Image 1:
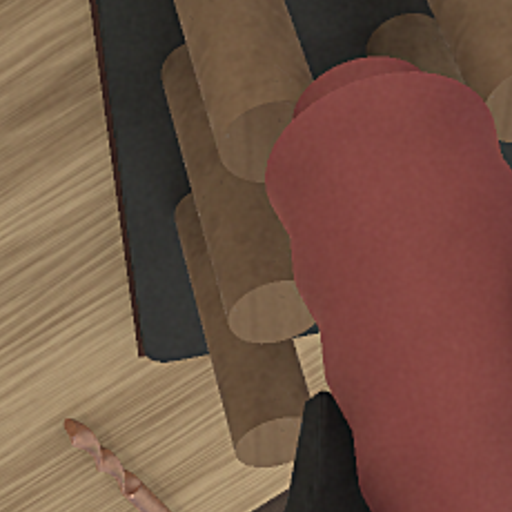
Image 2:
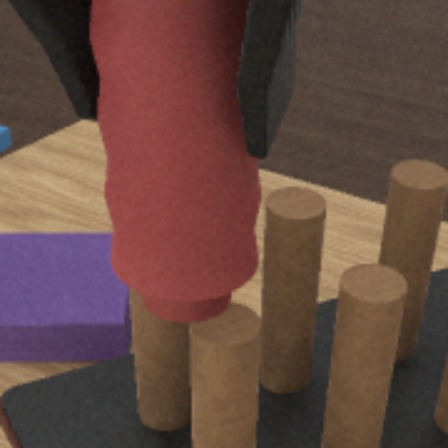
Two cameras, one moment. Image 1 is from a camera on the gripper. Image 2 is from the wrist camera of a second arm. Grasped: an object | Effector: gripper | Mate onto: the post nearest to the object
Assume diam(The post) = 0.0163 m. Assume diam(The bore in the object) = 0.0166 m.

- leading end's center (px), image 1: (363, 110)
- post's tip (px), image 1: (275, 142)
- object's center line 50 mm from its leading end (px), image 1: (470, 385)
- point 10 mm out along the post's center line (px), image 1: (292, 192)
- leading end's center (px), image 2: (186, 296)
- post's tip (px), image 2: (225, 323)
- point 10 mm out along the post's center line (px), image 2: (225, 286)
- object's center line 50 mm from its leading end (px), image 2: (180, 82)
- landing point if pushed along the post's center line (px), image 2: (186, 296)
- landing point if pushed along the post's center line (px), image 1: (362, 109)
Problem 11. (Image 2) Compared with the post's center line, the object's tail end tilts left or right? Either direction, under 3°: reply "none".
none
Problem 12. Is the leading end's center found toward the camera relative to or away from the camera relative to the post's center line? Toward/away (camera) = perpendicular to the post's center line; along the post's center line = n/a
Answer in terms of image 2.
away
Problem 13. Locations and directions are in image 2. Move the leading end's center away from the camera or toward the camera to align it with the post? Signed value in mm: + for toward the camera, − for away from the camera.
+9.9
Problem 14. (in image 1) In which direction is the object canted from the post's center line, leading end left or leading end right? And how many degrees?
0°
